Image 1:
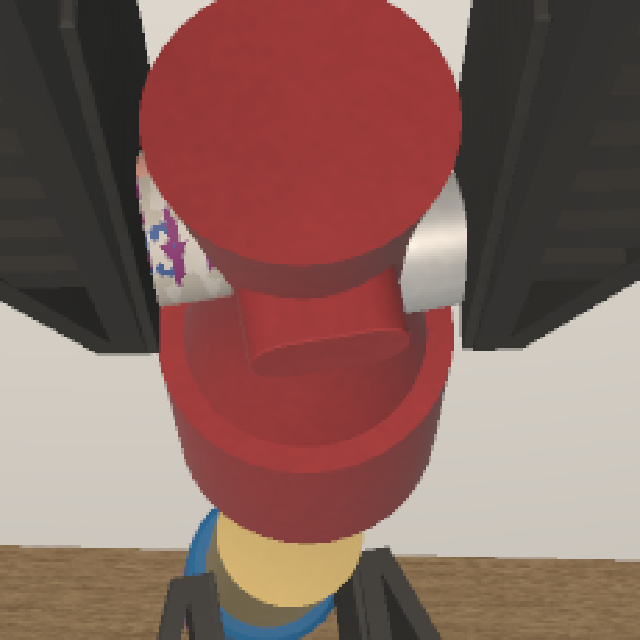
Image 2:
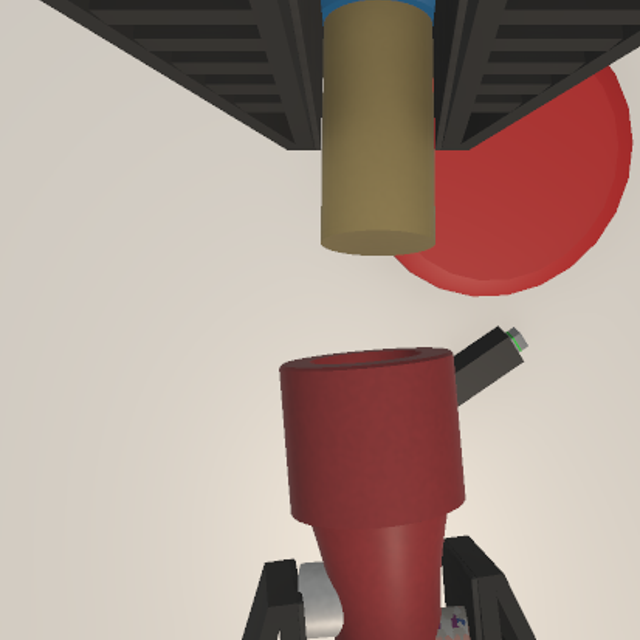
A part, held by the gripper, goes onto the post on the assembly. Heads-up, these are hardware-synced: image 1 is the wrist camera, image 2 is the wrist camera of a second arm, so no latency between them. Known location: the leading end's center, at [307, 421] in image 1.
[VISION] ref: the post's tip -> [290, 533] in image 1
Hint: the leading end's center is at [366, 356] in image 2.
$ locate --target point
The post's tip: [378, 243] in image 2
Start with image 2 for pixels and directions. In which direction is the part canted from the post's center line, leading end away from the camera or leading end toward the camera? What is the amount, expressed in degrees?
Toward, 10°

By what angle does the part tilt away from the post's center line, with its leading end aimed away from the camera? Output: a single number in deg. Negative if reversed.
-10

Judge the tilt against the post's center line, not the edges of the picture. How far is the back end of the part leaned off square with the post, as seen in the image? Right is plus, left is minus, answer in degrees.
5°

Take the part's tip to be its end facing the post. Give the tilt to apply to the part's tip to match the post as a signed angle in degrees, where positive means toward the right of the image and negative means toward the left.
+5°

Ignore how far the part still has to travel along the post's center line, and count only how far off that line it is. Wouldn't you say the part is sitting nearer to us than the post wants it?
No

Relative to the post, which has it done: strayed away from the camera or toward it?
away

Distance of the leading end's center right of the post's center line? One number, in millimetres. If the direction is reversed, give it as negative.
-1
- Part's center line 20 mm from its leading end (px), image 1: [304, 297]
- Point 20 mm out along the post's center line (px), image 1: [319, 493]
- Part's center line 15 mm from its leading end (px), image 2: [378, 501]
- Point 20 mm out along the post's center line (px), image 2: [378, 451]
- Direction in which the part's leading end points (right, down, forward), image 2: [-0.08, -1.00, 0.02]
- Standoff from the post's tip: 11 mm
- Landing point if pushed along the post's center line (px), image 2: [366, 257]
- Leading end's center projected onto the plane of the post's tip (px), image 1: [293, 449]

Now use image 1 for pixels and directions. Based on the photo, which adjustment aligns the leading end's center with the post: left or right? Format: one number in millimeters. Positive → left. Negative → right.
0

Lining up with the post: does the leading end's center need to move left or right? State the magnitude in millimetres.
0 mm
